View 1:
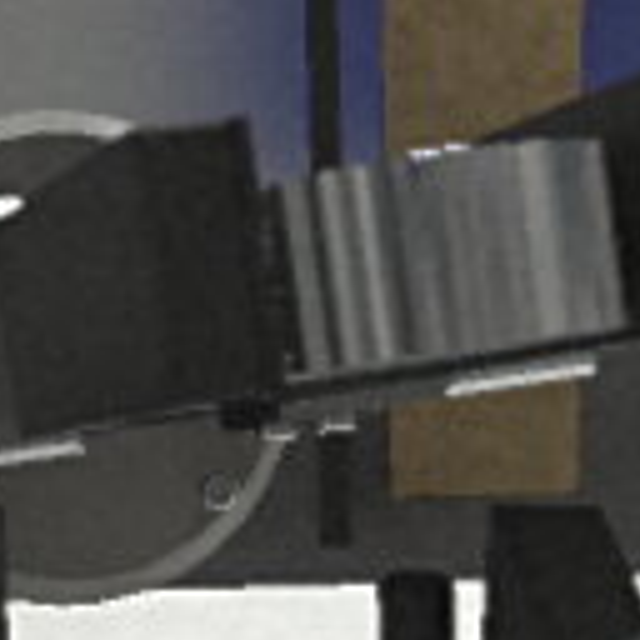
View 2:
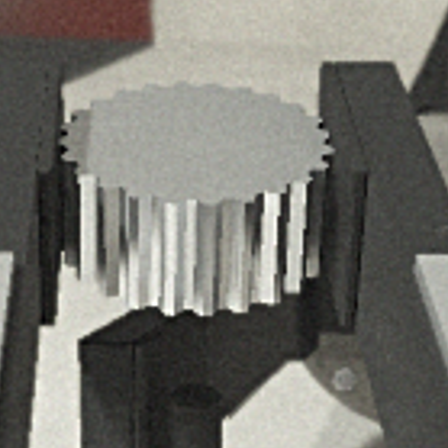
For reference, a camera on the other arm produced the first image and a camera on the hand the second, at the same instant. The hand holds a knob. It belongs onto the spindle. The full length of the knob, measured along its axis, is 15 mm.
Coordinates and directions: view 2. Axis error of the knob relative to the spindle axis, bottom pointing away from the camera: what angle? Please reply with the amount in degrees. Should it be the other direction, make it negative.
13
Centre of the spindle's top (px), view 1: [415, 577]
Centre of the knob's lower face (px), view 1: [421, 358]
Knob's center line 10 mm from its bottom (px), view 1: [404, 237]
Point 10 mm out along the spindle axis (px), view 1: [413, 464]
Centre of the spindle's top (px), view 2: [195, 391]
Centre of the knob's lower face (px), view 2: [192, 242]
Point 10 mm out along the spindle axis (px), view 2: [193, 317]
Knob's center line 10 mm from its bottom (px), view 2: [194, 171]
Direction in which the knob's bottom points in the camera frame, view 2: [0.00, 0.90, 0.44]
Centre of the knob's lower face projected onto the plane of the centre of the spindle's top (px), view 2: [194, 385]
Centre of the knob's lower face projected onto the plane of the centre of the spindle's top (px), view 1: [424, 583]
